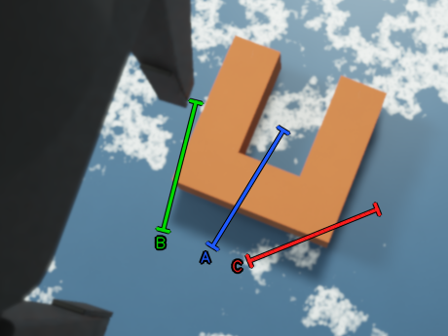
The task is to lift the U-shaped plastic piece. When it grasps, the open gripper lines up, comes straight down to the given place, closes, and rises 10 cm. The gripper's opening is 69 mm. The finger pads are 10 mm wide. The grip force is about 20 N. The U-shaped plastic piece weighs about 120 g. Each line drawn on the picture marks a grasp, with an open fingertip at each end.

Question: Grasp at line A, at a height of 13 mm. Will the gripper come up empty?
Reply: No
